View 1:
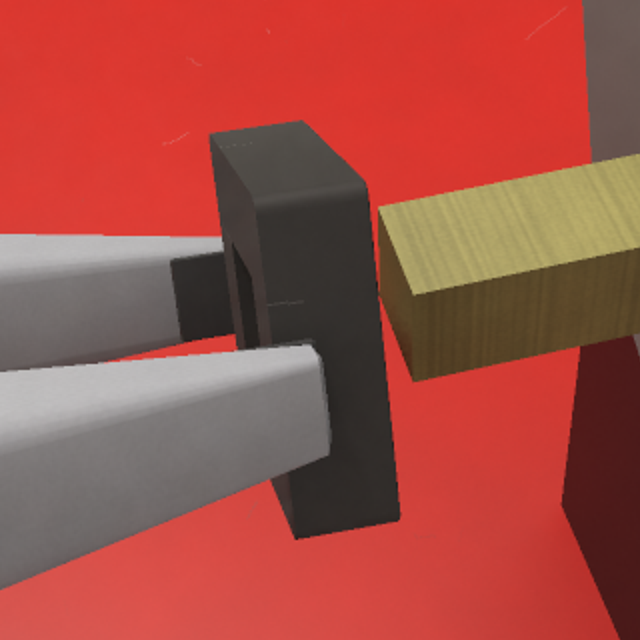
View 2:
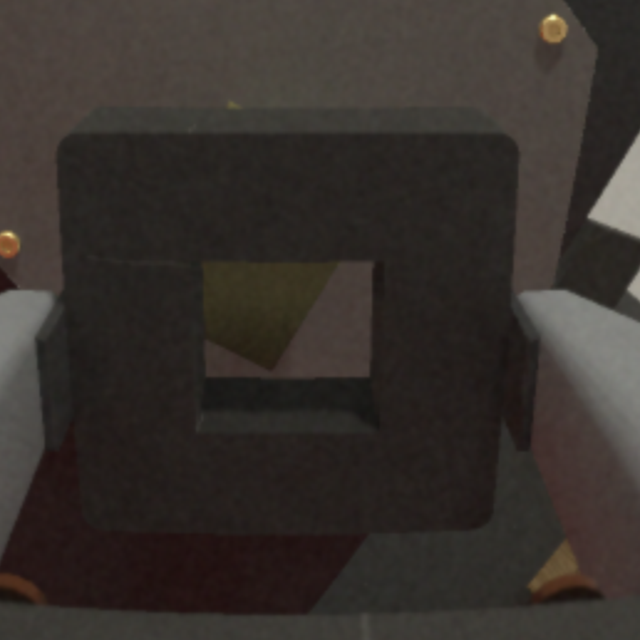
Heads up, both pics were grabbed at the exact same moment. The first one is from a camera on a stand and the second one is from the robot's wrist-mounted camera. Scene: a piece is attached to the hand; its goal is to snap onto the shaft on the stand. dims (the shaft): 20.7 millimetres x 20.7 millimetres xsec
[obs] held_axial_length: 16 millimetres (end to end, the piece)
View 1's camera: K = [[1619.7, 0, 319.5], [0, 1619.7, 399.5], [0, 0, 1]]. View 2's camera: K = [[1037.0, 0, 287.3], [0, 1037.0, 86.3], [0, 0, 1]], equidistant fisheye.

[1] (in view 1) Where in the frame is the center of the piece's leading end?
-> (349, 309)
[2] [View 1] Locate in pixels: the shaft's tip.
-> (395, 295)
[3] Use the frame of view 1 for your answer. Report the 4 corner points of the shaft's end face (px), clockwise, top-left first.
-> (377, 207), (413, 295), (413, 382), (379, 295)
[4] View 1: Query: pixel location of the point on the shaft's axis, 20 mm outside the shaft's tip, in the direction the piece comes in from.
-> (276, 320)
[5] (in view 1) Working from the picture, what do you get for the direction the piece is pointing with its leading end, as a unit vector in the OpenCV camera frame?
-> [0.98, -0.16, 0.14]
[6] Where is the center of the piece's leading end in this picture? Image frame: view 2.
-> (287, 302)
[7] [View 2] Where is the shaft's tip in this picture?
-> (242, 284)
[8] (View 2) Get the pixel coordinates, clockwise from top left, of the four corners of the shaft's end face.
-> (212, 190), (342, 257), (271, 371), (145, 309)
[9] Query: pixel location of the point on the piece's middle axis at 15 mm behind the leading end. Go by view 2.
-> (287, 347)
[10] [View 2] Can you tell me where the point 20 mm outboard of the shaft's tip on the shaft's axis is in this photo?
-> (237, 347)
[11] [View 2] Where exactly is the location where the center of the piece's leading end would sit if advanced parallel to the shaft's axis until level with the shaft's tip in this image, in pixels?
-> (287, 276)
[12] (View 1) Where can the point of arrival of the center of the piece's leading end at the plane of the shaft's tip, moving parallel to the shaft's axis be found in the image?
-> (403, 298)
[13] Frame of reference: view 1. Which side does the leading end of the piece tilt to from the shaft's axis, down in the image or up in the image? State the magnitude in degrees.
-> Down, 3°
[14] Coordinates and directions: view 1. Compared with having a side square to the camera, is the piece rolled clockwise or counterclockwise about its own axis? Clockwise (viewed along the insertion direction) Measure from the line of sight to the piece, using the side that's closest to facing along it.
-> Clockwise
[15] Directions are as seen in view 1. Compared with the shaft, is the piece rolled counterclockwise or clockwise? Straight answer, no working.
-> Counterclockwise
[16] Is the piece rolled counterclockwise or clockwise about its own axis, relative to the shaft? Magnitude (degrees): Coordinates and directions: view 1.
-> Counterclockwise, 29°
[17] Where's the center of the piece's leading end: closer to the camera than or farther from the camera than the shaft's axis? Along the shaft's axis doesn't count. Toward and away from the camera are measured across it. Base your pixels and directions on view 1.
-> Closer
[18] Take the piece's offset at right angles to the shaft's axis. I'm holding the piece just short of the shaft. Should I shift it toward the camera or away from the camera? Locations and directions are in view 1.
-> I should shift it away from the camera.
